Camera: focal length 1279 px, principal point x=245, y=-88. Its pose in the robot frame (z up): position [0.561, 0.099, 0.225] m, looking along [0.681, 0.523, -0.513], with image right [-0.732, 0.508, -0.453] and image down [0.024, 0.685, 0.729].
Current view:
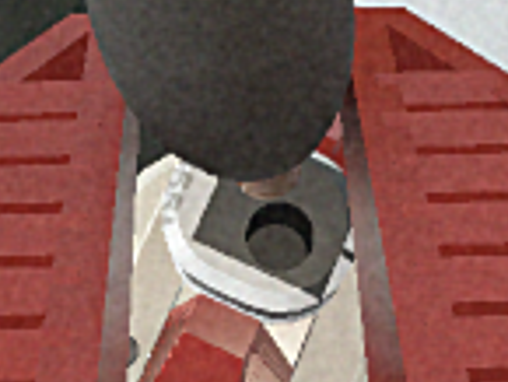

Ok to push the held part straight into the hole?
No. Tilt the held part's back end 4.5° to the right, pivoting on its leading end. Move the held part 1.8 mm to the right and 3.2 mm toward the bottom of the picture. Then push it straight in.
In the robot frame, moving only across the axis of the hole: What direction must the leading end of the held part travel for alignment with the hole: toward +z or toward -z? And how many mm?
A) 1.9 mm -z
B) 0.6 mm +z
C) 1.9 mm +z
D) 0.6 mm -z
C
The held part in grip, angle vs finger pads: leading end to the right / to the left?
Right
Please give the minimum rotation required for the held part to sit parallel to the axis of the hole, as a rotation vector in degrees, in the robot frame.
[1, -2, -4]
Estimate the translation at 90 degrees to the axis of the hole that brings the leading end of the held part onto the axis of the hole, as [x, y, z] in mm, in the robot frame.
[-2.1, 2.3, 1.9]
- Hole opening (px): x=279, y=236
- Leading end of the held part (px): x=267, y=165
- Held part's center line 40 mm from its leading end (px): x=231, y=38
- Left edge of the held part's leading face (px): x=232, y=165
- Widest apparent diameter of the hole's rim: 70 px
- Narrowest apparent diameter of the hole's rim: 68 px
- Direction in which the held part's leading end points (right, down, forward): [0.07, 0.39, 0.92]
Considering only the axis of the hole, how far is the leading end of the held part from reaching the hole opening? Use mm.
Can't tell exactly when looking along the axis: probably 15 to 30 mm. A side view would settle it.
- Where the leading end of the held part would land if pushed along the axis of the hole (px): x=262, y=206
